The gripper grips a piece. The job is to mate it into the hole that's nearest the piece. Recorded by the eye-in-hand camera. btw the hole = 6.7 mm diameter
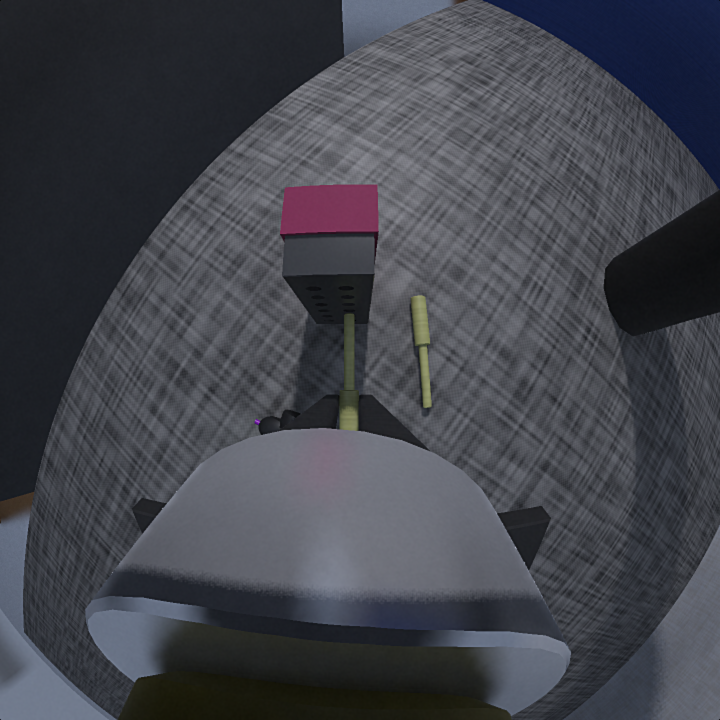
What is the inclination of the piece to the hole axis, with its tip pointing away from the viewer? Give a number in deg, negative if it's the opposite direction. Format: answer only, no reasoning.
0

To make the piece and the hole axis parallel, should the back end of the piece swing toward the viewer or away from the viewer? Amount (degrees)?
0°

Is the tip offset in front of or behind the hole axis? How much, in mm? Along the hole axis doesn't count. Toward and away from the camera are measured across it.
Hard to tell from this view: probably between 3.0 mm in front and 7.0 mm behind. I'd look again from closer, or from another side.
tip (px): x=349, y=314
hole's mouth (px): x=349, y=310
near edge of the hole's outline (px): x=349, y=309
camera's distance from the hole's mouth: 17.4 cm
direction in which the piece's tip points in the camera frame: [0.00, -1.00, 0.07]
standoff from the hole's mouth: 1.9 mm
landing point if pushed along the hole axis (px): x=349, y=310
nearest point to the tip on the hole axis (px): x=349, y=314
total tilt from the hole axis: 0°
